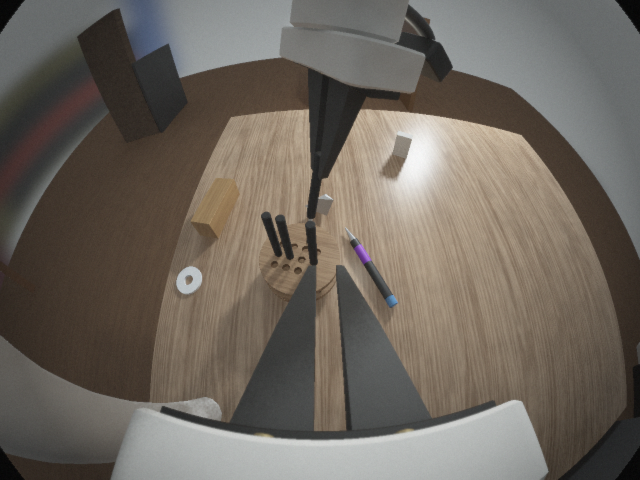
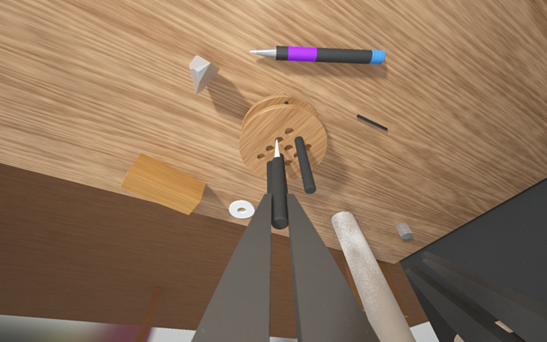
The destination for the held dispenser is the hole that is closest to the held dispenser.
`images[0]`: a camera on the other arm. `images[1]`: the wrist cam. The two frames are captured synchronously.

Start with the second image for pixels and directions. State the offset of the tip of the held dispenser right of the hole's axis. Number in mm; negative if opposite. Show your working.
Leading end at [276, 140], hole at [279, 140]
Gap along the axis ≈ 3.6 mm
Pushed straight in, it lands at [276, 138]
Its miss has a component of 2.5 px left
Scale that way ≈ 0.91 px/mm
Offset = 2.5 / 0.91 = 2.7 mm
Final answer: -2.7
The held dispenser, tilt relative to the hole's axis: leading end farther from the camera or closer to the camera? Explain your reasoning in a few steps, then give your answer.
If it were straight, the held dispenser would be seen about 32° from end-on
It's seen about 21° from end-on
Its tail end leans 32 - 21 = 11° closer to the camera, so its leading end points farther from the camera
Final answer: farther
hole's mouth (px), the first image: [305, 249]
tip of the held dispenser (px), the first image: [306, 245]
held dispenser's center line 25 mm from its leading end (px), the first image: [308, 231]
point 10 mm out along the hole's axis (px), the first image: [305, 245]
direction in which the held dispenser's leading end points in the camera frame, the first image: [-0.14, 0.63, 0.77]
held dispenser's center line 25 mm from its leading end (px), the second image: [277, 149]
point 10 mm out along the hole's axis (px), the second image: [279, 145]
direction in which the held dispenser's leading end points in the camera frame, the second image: [0.00, -0.49, 0.87]
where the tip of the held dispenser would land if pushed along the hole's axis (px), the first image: [306, 246]
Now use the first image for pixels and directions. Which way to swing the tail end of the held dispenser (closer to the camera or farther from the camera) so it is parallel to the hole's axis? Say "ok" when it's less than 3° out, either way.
closer
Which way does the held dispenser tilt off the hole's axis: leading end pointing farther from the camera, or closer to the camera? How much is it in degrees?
6° closer
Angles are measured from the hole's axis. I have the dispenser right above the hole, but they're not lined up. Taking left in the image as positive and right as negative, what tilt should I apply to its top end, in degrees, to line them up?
10°
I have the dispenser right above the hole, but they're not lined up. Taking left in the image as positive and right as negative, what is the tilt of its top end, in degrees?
-10°
